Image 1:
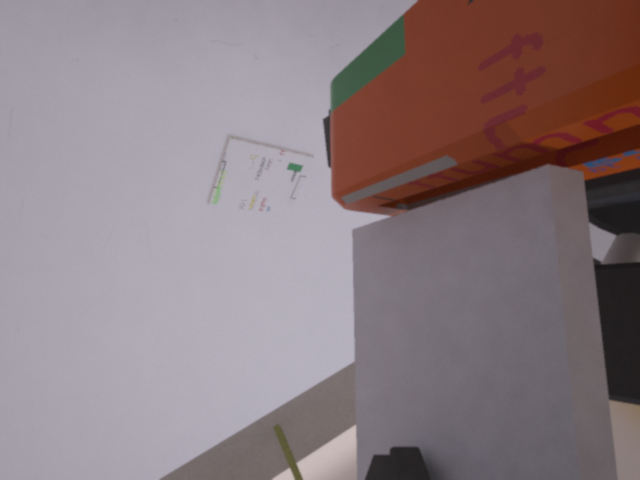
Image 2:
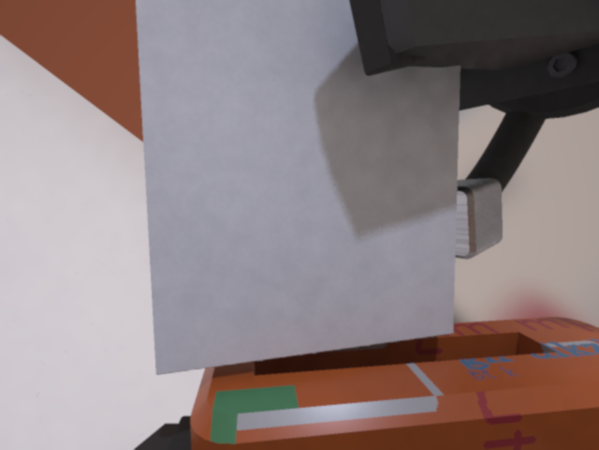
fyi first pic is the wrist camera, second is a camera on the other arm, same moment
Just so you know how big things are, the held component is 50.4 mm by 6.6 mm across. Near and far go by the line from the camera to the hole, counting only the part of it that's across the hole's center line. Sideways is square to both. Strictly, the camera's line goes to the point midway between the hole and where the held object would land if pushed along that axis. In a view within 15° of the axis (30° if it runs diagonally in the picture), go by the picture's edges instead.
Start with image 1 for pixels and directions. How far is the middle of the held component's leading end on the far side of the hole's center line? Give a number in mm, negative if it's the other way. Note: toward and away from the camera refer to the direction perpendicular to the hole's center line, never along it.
+9

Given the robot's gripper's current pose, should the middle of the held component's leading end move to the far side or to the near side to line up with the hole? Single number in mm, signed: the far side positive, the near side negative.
-9

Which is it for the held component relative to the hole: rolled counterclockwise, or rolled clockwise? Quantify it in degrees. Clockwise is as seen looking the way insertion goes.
counterclockwise, 8°

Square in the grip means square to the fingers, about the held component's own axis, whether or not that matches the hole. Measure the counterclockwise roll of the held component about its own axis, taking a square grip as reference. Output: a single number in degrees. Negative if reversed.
-23

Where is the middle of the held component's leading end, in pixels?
(430, 209)

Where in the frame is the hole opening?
(510, 174)

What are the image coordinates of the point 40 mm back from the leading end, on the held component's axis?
(442, 434)

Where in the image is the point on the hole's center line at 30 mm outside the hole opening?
(527, 378)

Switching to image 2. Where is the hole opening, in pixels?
(402, 351)

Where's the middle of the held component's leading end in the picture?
(315, 344)

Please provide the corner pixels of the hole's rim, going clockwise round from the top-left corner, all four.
(254, 350), (518, 332), (557, 352), (253, 375)

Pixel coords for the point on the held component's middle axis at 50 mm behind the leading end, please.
(312, 41)

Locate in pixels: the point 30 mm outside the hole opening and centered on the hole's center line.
(404, 181)

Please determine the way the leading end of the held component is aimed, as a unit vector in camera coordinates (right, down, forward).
[0.01, 1.00, 0.09]

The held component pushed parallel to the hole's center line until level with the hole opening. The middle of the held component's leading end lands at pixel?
(315, 356)

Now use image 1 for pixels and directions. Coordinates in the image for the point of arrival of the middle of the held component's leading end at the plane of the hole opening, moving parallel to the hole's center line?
(430, 197)

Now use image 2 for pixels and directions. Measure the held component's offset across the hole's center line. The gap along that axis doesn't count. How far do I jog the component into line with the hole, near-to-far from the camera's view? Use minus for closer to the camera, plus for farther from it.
+4 mm

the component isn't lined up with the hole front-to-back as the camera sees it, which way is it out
forward, toward the camera
